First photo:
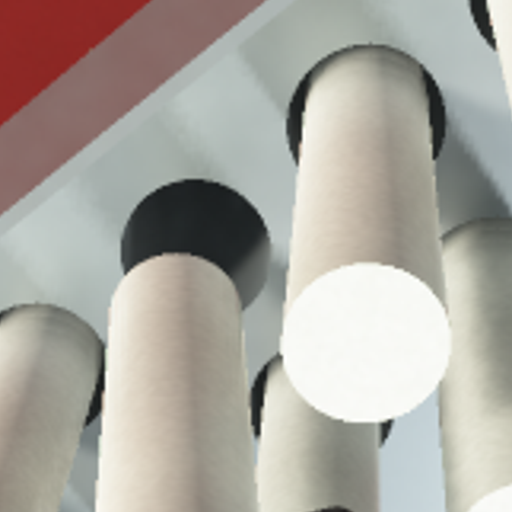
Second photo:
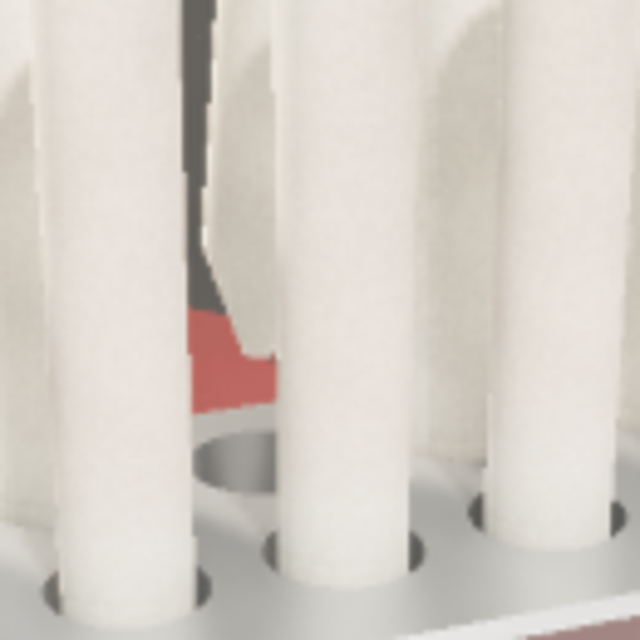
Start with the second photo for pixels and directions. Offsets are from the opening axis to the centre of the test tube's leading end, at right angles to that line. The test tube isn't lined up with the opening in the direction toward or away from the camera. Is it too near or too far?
Too far
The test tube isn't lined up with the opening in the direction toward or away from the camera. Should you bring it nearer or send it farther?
Nearer
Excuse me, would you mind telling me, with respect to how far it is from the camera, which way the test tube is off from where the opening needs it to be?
Too far from the camera
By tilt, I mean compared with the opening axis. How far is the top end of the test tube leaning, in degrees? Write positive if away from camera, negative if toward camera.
-2°
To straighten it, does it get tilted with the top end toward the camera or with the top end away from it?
Top away
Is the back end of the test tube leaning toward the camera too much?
Yes
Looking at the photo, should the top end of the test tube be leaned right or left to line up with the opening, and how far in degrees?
Left, 5°
